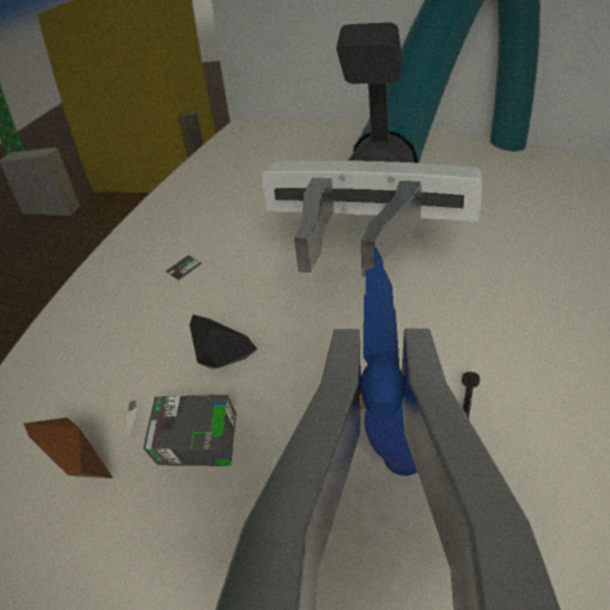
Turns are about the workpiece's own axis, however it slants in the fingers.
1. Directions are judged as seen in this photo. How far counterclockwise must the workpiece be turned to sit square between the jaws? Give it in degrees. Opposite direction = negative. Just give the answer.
-22
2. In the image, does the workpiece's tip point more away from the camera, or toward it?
Away
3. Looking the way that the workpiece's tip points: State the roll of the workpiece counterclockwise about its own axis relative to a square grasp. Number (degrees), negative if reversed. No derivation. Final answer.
+22
